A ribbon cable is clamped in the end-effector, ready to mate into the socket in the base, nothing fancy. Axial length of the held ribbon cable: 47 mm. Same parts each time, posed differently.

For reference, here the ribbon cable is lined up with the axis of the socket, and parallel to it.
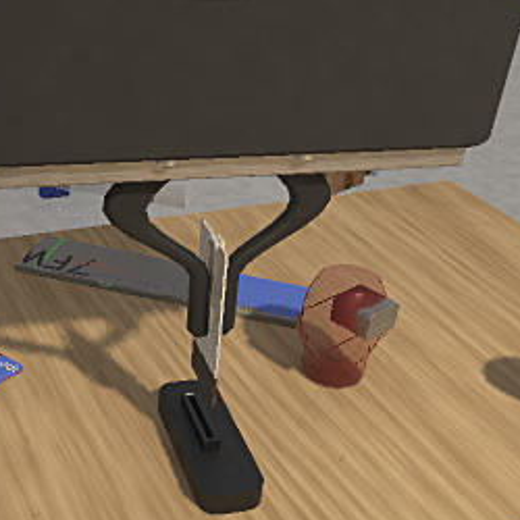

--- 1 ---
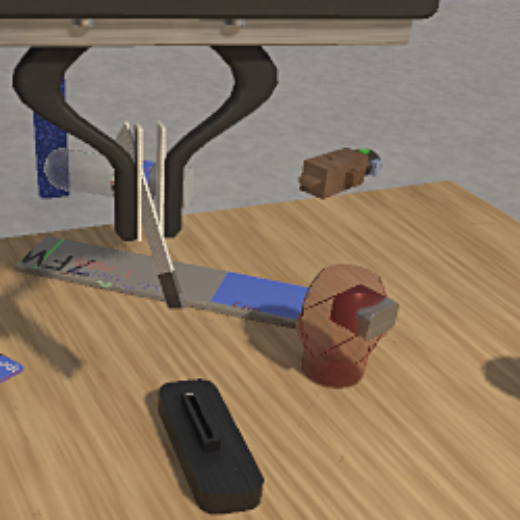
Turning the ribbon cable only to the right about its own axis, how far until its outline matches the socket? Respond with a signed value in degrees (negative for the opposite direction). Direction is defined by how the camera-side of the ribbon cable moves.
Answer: 0
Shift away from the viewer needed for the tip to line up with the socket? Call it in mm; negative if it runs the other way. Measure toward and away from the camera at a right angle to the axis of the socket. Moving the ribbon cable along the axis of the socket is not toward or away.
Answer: 3
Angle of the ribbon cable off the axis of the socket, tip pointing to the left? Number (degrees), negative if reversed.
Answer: -21
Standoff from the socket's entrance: 38 mm

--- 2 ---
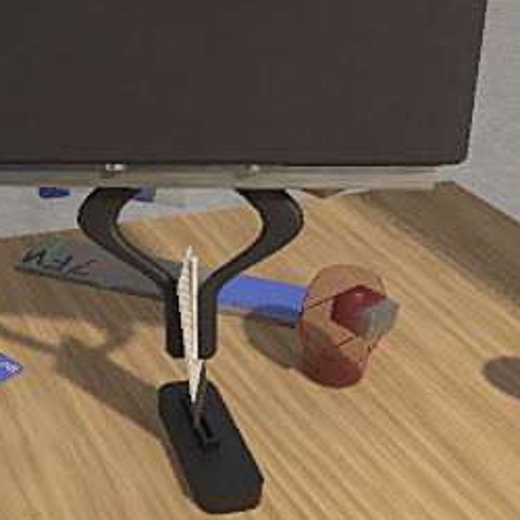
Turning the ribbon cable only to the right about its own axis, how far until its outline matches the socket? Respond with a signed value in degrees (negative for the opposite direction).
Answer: 24
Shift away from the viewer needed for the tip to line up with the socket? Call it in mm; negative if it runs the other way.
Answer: 0
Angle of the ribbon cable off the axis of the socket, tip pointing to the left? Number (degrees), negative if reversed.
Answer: -9
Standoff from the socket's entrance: 3 mm

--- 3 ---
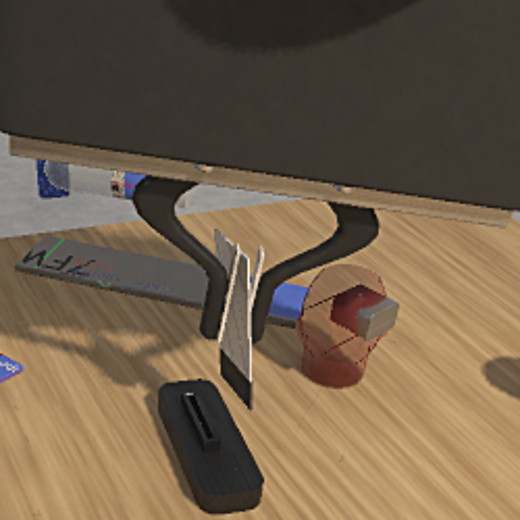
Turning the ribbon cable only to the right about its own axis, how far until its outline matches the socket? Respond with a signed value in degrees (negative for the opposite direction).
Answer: -6
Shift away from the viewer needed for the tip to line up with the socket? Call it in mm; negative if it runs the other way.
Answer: -3
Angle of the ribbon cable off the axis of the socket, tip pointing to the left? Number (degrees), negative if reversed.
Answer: -7
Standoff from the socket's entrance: 8 mm

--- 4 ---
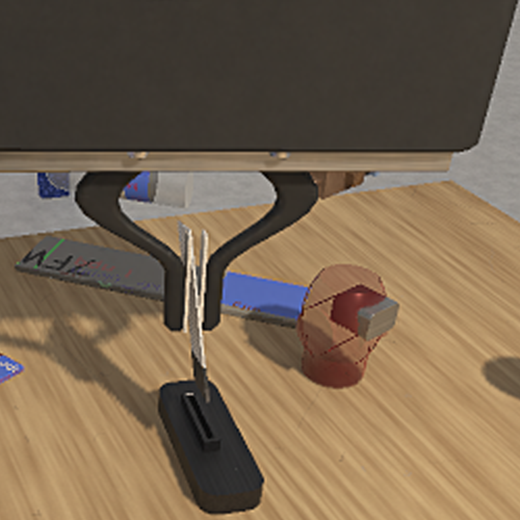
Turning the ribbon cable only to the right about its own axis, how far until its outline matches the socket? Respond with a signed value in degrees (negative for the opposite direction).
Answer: 7
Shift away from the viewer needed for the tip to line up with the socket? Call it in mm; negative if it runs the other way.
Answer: 4
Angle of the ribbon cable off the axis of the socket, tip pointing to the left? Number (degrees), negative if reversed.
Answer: -10
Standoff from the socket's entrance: 12 mm

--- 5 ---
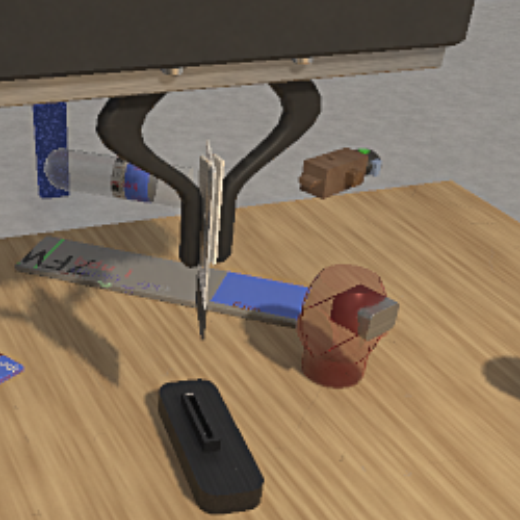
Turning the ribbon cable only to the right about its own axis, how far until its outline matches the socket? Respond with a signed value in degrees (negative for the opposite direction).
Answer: 12
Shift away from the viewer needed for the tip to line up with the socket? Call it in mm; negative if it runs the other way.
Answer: -8
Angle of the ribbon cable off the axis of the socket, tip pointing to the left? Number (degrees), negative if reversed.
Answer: 0
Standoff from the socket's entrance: 29 mm

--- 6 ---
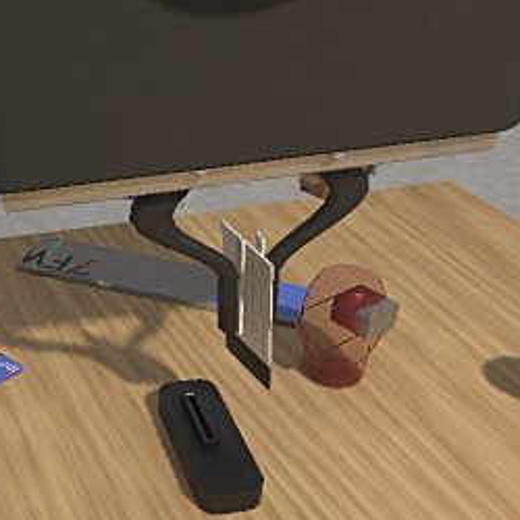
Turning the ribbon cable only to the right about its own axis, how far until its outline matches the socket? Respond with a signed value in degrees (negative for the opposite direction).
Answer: -18
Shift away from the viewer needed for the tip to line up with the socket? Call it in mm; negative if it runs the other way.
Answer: -10
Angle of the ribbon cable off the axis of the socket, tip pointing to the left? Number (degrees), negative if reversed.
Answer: -5
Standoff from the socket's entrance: 13 mm
